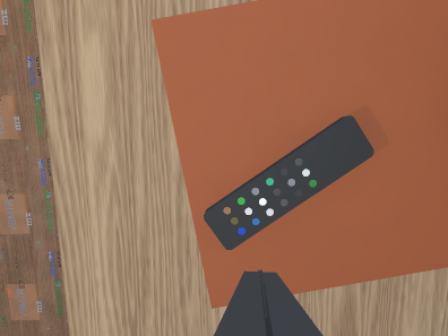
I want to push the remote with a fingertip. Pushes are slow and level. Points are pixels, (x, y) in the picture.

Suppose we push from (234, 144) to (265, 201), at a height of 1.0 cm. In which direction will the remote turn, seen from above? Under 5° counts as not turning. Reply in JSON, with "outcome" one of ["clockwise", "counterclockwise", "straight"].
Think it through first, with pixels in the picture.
In the picture, it goes mostly down.
The center of mass is at (286, 183).
The push's line passes left of the center of mass.
Pushing down, left of the center of mass, turns it counterclockwise.
Answer: {"outcome": "counterclockwise"}
